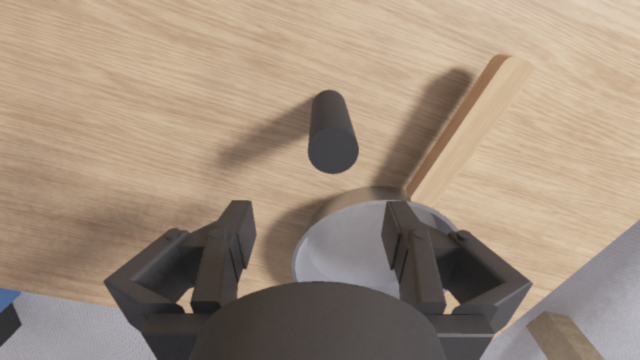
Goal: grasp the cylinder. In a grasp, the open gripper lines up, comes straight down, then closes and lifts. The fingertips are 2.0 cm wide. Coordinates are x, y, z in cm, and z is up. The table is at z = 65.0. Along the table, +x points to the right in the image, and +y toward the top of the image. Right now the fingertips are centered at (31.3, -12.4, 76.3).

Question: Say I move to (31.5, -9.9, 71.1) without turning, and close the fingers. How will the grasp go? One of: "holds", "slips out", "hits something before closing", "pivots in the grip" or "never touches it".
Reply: holds
